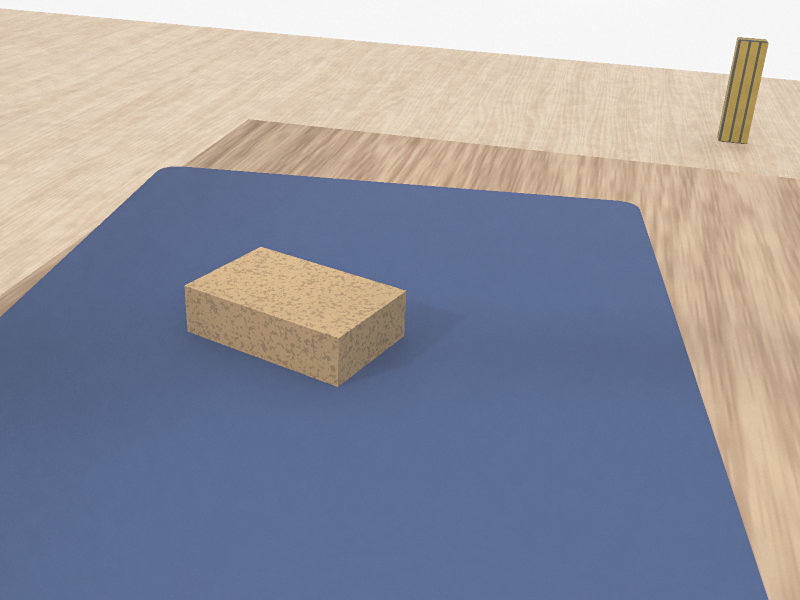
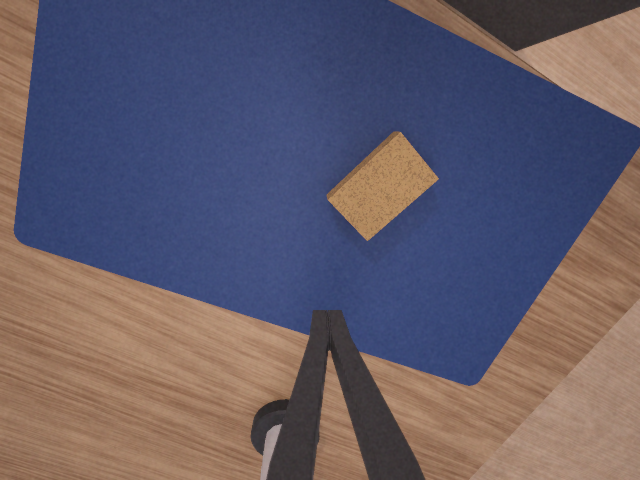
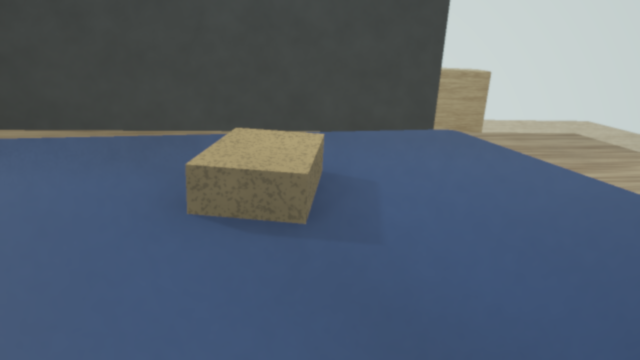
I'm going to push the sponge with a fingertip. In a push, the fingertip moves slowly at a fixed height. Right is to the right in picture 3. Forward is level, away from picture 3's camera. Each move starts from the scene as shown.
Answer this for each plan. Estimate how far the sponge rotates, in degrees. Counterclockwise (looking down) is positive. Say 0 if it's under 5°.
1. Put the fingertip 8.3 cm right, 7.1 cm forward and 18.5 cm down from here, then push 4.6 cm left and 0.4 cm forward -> 10
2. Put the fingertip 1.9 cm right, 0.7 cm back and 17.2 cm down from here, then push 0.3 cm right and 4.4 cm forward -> 0
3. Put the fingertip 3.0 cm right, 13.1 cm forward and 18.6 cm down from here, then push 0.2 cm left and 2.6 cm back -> 0
